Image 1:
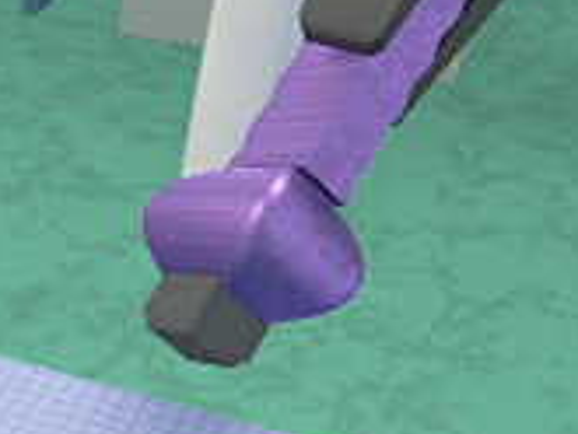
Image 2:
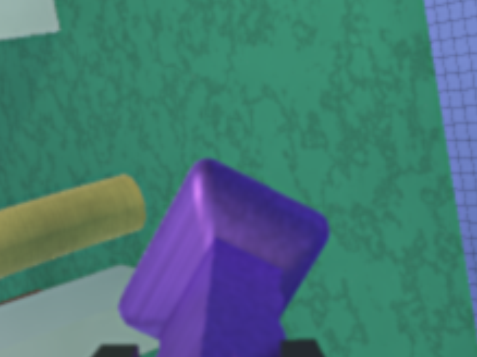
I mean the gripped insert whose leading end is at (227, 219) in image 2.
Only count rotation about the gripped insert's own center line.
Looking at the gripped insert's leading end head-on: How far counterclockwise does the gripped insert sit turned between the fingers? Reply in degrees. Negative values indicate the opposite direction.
30

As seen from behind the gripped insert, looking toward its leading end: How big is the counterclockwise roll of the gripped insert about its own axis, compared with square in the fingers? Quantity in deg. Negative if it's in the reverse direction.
-30

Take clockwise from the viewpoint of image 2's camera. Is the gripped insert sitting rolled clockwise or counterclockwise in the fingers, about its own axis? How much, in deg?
Clockwise, 30°
